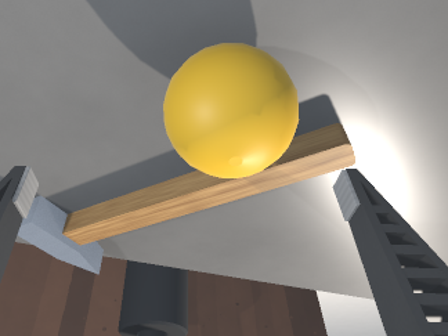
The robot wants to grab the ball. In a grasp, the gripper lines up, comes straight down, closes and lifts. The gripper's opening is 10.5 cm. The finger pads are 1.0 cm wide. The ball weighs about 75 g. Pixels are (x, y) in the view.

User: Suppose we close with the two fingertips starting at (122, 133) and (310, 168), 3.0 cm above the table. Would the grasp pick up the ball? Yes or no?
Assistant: No
